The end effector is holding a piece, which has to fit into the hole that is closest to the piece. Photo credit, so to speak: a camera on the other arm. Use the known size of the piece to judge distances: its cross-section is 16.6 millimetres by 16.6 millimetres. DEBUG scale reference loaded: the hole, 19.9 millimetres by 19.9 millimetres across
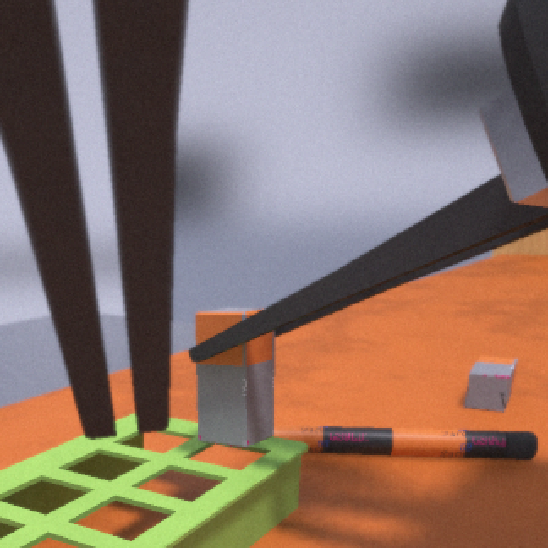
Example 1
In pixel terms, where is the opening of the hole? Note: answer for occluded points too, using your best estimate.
(227, 454)

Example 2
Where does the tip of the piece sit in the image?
(236, 439)

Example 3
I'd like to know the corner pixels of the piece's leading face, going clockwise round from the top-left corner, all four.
(201, 442), (227, 432), (270, 437), (245, 448)

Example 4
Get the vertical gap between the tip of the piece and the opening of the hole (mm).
5

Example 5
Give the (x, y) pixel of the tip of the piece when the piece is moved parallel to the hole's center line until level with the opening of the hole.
(235, 456)

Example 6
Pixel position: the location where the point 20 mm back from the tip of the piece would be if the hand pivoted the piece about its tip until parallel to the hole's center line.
(238, 374)

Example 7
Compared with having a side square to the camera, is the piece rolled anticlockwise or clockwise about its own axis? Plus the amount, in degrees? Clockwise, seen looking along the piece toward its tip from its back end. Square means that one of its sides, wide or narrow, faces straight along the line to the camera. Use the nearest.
31 deg clockwise

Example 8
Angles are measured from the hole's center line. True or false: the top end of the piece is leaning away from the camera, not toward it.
True

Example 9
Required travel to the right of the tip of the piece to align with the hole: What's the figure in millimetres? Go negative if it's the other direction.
-3

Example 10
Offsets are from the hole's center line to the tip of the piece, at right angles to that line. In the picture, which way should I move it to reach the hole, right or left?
left

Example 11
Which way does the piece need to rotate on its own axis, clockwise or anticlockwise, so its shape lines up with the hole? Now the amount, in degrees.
2 deg anticlockwise

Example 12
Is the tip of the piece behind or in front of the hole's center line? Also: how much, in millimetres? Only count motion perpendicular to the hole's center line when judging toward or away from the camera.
2 mm in front

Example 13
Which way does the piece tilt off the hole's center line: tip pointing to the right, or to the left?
right

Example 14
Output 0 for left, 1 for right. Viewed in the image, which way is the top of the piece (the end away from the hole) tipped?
0
